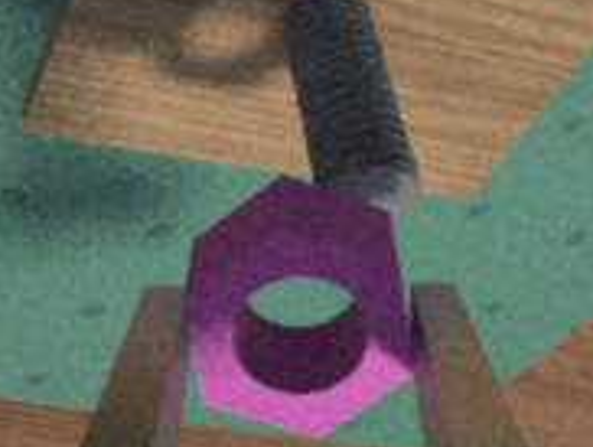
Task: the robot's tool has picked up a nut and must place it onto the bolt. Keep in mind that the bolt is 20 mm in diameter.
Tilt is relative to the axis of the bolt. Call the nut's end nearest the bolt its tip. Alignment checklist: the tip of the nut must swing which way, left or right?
left
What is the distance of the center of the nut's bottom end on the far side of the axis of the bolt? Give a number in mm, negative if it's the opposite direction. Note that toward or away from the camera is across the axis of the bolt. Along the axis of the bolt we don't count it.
-9.0
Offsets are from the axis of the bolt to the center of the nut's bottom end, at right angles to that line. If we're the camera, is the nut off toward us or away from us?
toward us
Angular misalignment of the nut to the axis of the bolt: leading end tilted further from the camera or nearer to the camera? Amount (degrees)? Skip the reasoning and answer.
Further, 26 degrees
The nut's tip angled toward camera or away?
away
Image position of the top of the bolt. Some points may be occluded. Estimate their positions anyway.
(372, 204)
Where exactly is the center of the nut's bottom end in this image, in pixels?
(299, 273)
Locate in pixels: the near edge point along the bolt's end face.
(367, 174)
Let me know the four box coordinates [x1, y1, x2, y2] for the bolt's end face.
[323, 172, 420, 233]
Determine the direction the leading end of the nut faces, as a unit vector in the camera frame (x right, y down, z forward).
[-0.04, -0.31, 0.95]
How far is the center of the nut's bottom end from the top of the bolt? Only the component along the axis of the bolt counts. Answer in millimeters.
16.4 mm
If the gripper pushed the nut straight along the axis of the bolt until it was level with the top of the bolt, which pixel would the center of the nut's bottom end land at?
(285, 192)
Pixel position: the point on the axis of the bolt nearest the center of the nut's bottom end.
(391, 282)
